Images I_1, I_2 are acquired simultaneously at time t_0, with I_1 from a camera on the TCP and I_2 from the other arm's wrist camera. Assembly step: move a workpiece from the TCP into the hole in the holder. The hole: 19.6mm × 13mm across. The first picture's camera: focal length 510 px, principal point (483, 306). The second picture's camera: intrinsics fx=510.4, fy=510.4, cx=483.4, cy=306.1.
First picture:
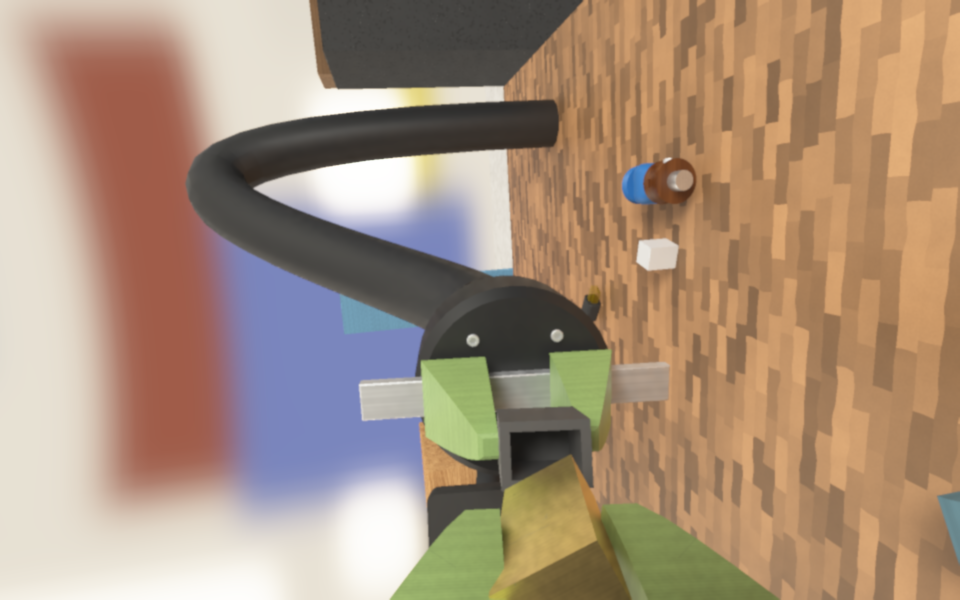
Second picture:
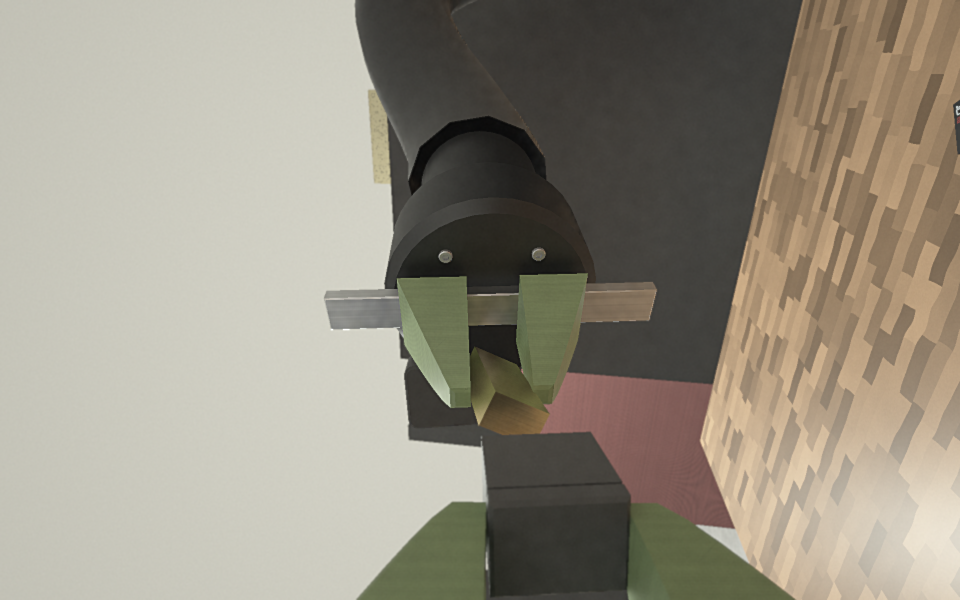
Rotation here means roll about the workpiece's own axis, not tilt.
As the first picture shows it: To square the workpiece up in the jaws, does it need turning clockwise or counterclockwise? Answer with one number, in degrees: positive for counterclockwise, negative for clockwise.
-27.0
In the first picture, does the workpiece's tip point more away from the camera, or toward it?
Away
